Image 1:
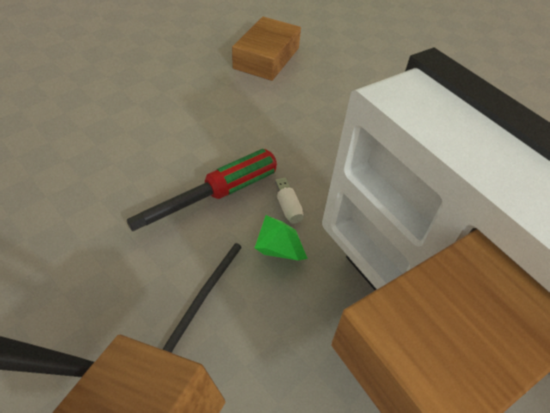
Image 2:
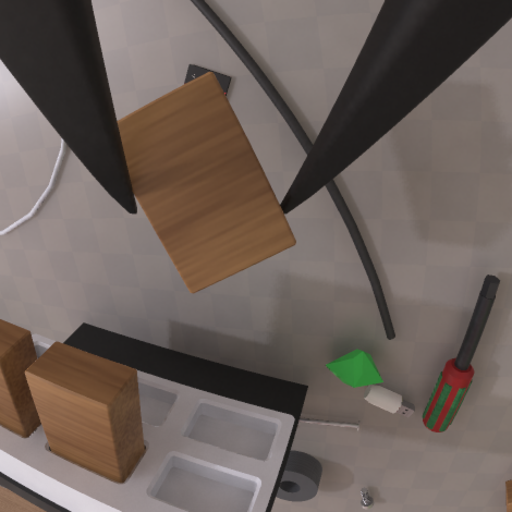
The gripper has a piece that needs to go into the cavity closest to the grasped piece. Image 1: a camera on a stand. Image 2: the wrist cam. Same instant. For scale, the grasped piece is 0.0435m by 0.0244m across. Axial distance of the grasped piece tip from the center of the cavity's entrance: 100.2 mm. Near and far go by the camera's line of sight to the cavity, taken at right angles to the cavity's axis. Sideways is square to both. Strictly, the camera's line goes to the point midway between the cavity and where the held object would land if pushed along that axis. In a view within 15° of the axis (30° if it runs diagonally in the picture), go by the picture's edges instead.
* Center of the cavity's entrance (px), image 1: x=366, y=243
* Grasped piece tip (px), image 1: x=171, y=365
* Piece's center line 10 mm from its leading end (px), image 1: x=154, y=389
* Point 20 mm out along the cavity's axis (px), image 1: x=332, y=262
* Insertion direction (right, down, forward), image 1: [0.84, -0.38, 0.39]
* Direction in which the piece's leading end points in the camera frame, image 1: [0.46, -0.63, 0.63]
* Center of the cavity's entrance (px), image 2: x=232, y=428
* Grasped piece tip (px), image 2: x=240, y=258
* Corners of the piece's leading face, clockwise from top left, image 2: x=193, y=271, x=283, y=227, x=295, y=244, x=193, y=293
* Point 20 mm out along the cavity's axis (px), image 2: x=235, y=404
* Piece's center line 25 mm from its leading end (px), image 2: x=212, y=203
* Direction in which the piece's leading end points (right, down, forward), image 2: [0.47, 0.84, 0.27]
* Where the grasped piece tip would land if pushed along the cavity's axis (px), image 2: x=224, y=423
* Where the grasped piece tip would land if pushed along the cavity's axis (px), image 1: x=371, y=253

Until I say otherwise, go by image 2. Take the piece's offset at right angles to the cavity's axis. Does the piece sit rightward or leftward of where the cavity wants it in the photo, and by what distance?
Leftward, 4.2 mm

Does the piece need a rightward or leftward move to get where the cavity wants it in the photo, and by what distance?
Rightward, 4.2 mm

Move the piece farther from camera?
No

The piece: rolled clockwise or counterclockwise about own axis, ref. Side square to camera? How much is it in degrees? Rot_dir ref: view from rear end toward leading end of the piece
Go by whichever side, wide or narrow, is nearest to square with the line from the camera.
Clockwise, 4°

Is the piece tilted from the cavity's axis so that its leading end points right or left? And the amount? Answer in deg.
Right, 29°

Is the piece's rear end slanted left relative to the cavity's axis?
Yes

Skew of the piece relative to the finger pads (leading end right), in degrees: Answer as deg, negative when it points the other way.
28

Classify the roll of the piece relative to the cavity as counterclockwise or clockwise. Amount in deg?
Counterclockwise, 24°

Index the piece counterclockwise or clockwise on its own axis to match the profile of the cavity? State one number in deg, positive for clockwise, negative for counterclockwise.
24

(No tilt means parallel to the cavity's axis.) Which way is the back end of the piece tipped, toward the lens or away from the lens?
Away from the lens

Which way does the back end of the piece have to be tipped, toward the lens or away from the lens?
Toward the lens
